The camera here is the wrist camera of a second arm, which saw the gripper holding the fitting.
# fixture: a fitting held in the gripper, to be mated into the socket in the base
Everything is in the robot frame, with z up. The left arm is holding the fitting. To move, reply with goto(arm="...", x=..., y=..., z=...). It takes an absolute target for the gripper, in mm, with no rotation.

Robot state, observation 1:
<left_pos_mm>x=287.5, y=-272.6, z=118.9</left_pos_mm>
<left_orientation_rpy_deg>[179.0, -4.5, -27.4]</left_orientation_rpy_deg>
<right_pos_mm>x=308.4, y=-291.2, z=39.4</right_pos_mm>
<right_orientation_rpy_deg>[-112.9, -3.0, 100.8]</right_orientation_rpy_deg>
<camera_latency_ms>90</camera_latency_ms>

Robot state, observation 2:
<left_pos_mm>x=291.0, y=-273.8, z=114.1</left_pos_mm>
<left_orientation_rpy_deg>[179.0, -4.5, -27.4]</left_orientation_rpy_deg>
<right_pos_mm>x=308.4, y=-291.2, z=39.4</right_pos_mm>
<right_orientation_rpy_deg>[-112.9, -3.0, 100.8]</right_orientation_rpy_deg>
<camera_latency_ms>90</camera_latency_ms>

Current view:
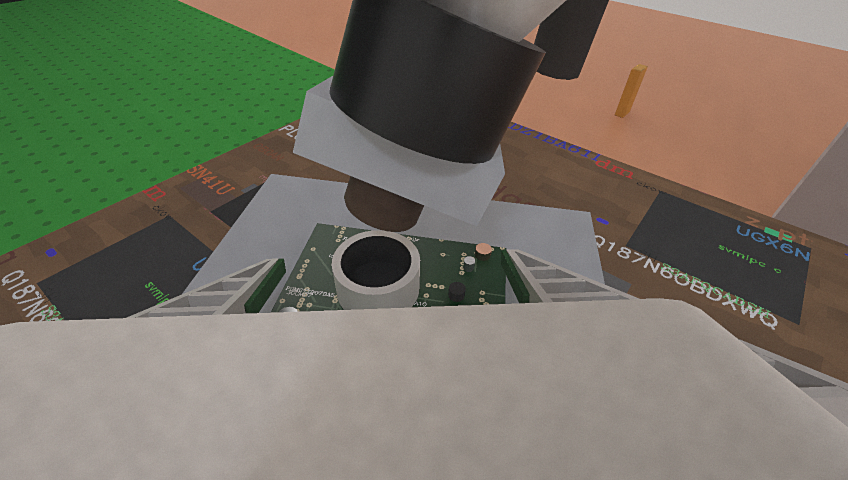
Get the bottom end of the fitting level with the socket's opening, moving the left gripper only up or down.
goto(arm="left", x=291.0, y=-273.8, z=94.8)
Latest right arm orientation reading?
[-112.9, -3.0, 100.8]
